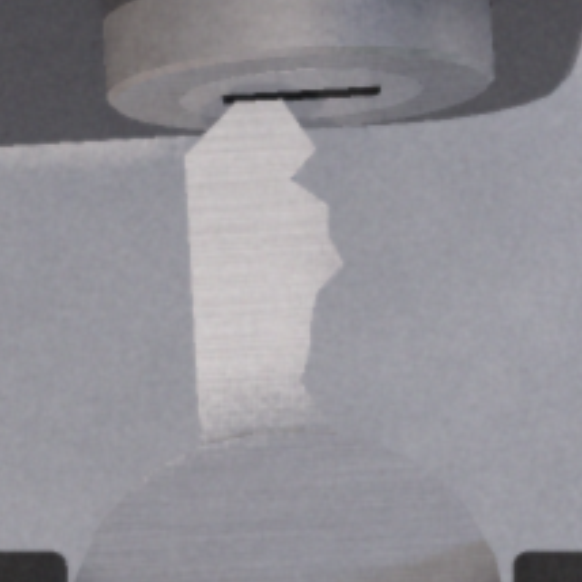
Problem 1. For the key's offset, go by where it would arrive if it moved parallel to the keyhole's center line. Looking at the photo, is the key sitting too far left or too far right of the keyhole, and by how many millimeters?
Too far left, 2.6 mm
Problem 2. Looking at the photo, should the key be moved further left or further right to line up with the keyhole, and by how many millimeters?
Further right, 2.6 mm
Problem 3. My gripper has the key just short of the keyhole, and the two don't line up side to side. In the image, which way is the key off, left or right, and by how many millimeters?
Left, 2.6 mm
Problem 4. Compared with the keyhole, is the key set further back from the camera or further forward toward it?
Further forward
